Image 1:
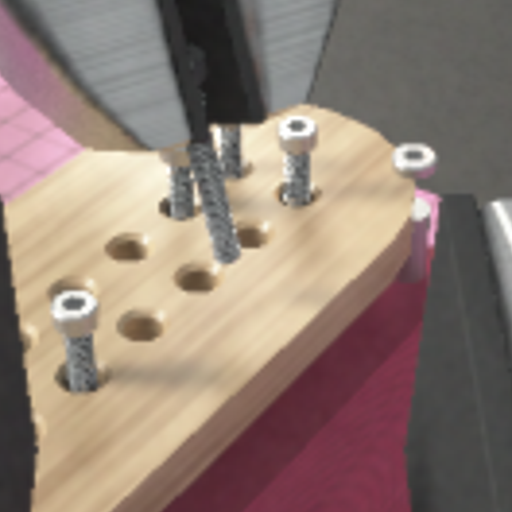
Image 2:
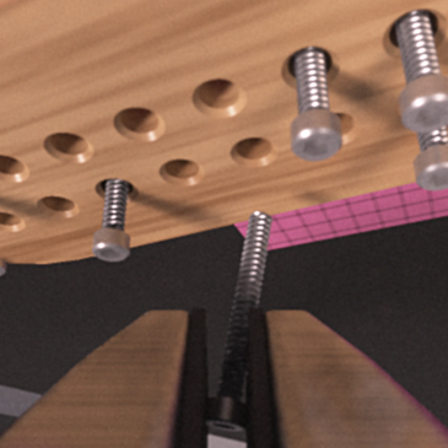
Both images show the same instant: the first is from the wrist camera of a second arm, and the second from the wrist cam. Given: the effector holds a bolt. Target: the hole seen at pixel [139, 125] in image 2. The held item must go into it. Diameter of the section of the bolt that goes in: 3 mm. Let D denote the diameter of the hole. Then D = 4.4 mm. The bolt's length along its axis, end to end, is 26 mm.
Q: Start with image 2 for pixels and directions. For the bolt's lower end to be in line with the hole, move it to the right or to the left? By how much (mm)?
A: 14.5 mm left

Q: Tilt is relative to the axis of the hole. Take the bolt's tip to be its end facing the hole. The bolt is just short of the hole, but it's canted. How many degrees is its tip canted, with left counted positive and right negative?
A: -10°

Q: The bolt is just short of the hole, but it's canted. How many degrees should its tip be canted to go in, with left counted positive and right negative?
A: +10°

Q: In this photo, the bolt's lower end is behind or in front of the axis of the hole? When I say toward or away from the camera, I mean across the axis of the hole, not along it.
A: behind
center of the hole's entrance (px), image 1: (73, 291)
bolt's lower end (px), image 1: (228, 256)
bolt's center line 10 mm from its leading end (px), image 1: (210, 184)
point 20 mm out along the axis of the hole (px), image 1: (56, 137)
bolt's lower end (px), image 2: (261, 217)
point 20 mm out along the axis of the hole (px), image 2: (125, 289)
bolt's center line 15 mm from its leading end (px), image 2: (241, 329)
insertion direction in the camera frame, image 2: [0.00, -0.91, 0.42]
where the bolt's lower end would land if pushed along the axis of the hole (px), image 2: (259, 178)
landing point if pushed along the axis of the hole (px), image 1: (229, 299)
